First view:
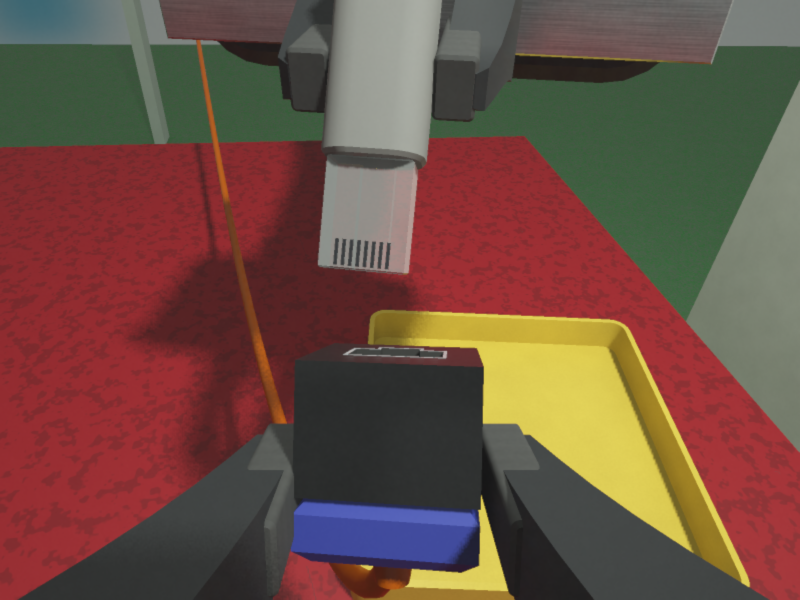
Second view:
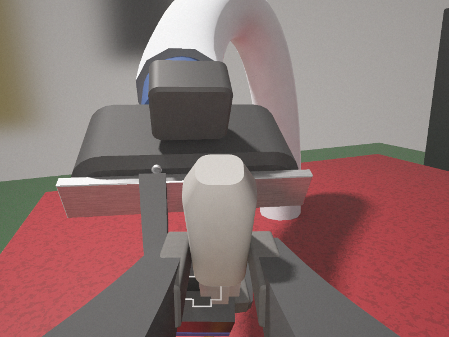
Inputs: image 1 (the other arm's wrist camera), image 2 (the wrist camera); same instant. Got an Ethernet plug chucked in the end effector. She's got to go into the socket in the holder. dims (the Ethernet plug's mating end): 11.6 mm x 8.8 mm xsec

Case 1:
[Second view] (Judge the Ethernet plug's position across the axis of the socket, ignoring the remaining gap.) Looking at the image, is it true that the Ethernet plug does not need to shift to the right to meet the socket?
Yes

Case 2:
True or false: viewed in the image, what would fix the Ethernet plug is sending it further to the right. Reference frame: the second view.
False

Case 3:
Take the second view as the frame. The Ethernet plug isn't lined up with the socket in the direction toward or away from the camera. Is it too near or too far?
Too near

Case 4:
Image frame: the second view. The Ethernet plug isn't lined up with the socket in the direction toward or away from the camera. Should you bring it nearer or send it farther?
Farther

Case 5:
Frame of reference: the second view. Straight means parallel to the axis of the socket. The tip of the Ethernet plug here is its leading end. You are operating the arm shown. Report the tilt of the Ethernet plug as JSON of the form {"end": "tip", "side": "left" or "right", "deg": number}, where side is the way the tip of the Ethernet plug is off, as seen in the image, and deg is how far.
{"end": "tip", "side": "right", "deg": 4}

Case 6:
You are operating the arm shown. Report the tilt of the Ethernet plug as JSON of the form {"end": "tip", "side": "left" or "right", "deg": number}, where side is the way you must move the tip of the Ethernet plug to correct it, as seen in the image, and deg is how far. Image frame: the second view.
{"end": "tip", "side": "left", "deg": 4}
